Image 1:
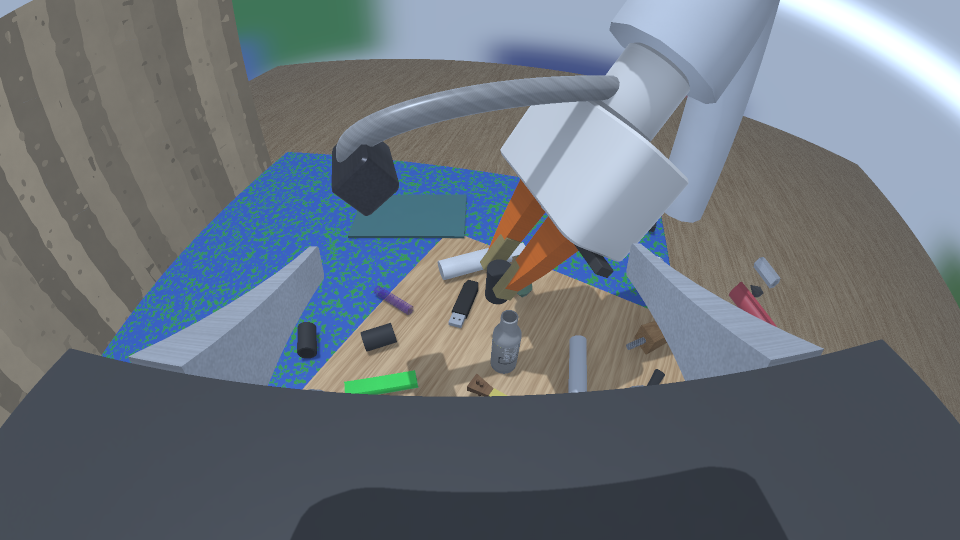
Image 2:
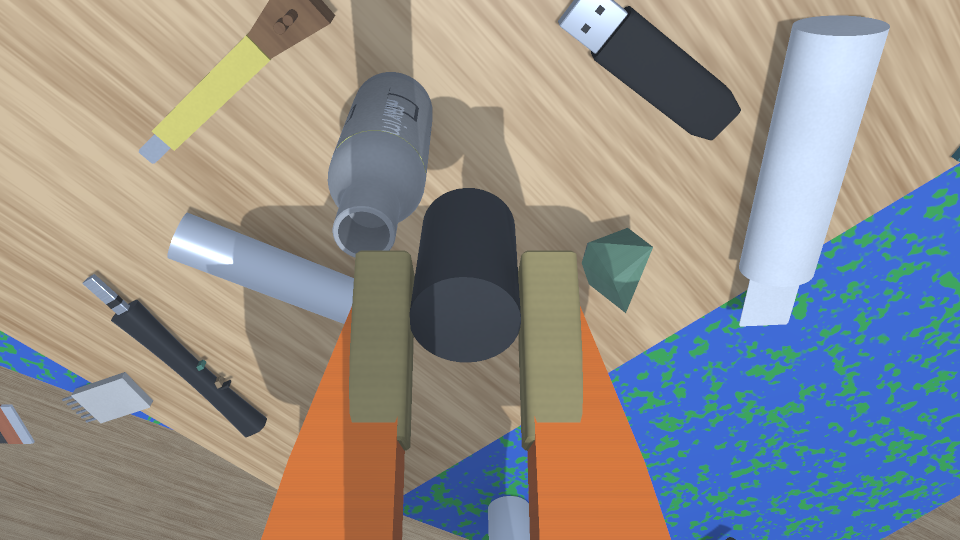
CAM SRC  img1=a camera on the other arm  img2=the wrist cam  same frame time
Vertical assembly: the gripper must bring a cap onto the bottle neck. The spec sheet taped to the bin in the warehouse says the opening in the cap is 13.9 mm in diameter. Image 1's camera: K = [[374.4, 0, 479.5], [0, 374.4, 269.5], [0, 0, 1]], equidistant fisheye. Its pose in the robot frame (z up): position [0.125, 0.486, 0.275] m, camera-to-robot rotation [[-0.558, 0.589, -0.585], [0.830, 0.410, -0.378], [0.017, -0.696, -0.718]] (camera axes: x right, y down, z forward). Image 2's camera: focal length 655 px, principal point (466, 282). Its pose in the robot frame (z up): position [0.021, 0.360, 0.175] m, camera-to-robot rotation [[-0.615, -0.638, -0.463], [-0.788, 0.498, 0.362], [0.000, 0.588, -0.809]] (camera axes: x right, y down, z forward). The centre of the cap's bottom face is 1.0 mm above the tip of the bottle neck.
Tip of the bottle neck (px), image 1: (509, 316)
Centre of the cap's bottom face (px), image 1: (497, 295)
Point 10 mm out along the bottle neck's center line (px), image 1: (510, 307)
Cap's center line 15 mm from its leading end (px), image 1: (498, 281)
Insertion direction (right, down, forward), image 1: [-0.02, 0.70, 0.72]
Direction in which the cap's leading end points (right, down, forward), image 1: [-0.04, 0.68, 0.73]
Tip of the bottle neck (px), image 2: (364, 234)
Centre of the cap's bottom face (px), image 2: (468, 227)
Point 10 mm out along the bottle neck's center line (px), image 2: (357, 262)
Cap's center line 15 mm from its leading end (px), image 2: (466, 273)
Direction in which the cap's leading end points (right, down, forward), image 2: [0.03, -0.60, 0.80]
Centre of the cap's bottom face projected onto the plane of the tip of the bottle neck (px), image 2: (468, 225)
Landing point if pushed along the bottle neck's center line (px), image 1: (497, 295)
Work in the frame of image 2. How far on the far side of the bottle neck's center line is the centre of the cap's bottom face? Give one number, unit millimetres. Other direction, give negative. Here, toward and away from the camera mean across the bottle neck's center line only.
-5.0
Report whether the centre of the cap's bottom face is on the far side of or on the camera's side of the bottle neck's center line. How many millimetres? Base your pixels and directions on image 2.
5.0 mm to the camera's side
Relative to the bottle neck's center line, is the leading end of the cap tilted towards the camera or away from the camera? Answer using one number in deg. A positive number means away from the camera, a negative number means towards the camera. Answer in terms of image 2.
-1.3
